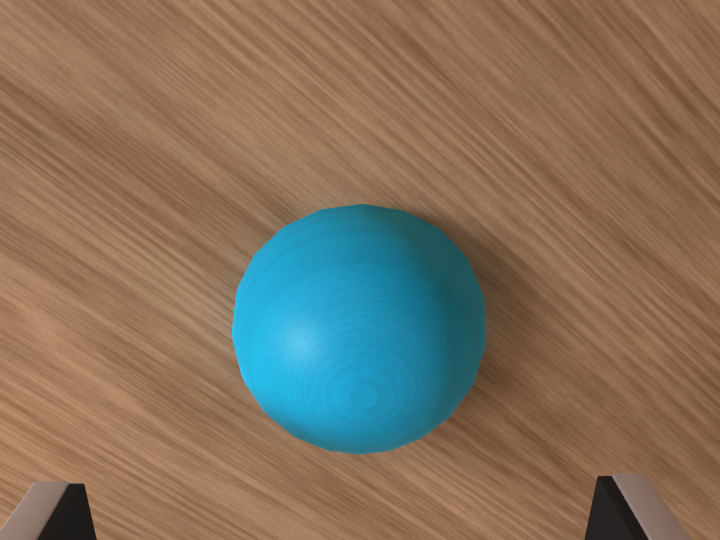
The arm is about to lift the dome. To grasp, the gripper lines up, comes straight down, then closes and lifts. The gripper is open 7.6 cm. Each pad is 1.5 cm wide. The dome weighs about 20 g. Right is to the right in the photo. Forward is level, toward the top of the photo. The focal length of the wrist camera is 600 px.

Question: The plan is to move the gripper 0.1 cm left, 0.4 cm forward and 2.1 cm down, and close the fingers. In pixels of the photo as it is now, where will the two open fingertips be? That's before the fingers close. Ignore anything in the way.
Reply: (130, 412) and (544, 408)

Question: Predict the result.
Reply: It slips out of the fingers as they lift.
